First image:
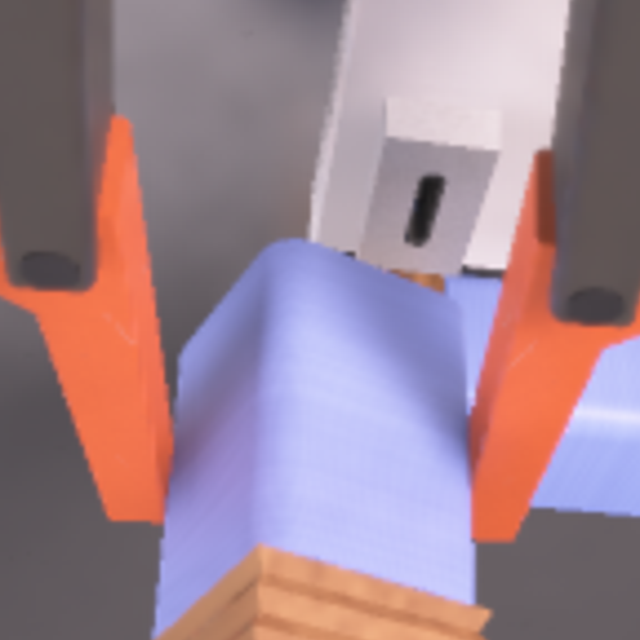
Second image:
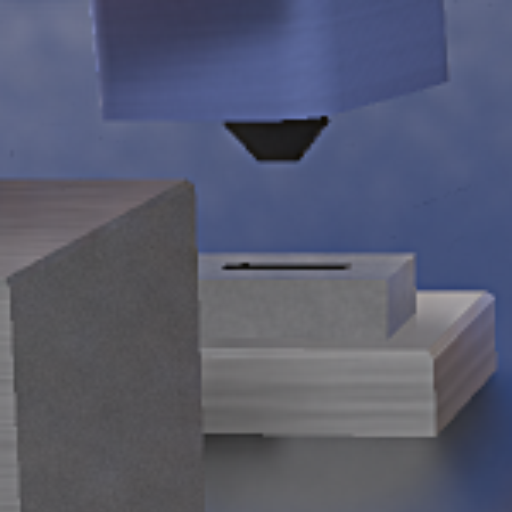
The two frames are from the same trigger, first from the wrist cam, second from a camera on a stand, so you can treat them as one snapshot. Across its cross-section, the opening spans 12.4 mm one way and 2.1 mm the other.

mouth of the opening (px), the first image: (424, 211)
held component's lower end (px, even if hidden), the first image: (321, 298)
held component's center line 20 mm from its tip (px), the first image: (316, 441)
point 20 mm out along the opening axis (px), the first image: (423, 350)
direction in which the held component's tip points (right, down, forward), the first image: [0.00, -0.86, 0.51]
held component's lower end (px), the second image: (278, 160)
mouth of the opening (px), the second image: (286, 266)
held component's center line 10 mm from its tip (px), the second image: (270, 57)
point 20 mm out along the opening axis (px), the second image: (282, 68)
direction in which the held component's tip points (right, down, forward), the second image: [0.12, 0.95, 0.30]
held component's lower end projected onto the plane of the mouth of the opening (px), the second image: (281, 289)
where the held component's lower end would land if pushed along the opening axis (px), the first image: (325, 212)
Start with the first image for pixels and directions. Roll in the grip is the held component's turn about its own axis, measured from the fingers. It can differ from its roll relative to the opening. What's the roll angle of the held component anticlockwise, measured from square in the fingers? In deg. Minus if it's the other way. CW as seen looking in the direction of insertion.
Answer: -27.2
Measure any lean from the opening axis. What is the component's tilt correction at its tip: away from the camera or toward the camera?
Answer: The tip needs 3.1° toward the camera.
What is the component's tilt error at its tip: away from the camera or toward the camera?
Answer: The tip is off by 3.1° away from the camera.
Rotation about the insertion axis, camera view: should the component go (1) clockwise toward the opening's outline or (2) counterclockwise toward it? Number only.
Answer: 2
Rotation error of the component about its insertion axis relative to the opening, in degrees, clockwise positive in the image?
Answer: +22.2
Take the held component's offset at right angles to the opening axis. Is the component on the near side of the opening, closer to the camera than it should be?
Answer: No
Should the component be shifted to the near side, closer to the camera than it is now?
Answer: Yes
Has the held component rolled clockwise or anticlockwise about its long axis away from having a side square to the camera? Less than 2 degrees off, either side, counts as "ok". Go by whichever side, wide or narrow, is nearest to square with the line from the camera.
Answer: clockwise
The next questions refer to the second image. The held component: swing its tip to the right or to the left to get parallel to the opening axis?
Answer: left
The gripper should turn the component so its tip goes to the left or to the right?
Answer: So the tip goes to the left.
